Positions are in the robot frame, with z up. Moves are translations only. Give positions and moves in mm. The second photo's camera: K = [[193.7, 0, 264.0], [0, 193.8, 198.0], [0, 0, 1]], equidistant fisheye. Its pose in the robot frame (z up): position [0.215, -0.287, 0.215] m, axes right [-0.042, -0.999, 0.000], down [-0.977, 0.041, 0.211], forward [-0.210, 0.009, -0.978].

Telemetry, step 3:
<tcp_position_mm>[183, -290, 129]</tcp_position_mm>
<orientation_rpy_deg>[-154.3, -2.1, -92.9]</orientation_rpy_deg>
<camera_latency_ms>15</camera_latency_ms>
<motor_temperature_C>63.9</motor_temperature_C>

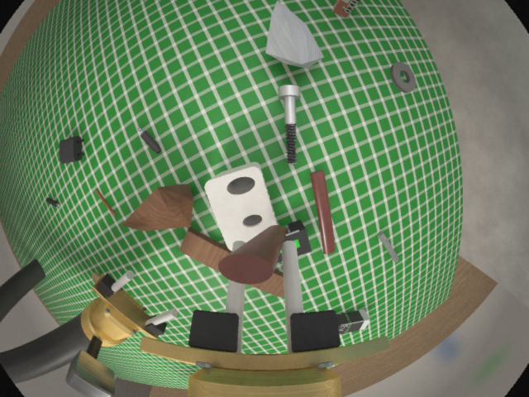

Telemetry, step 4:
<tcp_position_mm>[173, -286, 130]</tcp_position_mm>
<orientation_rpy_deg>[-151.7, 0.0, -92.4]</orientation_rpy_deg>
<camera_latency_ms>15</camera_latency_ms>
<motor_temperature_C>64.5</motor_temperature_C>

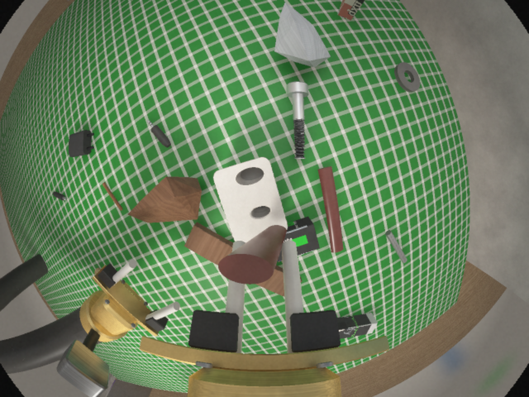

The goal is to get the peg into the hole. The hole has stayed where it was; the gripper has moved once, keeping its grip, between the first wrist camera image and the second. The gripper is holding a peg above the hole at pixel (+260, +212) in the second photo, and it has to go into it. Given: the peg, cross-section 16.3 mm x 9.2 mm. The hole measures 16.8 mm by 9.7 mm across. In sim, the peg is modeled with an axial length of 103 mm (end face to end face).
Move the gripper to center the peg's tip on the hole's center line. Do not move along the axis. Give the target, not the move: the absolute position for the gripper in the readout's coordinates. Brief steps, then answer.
Now at [173, -286, 130]
Move by [13, 12, 0]
x: 173 + 13 = 186
y: -286 + 12 = -274
z: 130 + 0 = 130
Answer: [186, -274, 130]

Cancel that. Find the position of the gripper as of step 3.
[183, -290, 129]

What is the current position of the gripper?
[173, -286, 130]

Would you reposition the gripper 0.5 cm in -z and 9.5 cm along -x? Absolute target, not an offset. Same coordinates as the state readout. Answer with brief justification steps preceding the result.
Now at [173, -286, 130]
Move by [-95, 0, -5]
x: 173 - 95 = 78
y: -286 + 0 = -286
z: 130 - 5 = 125
Answer: [78, -286, 125]
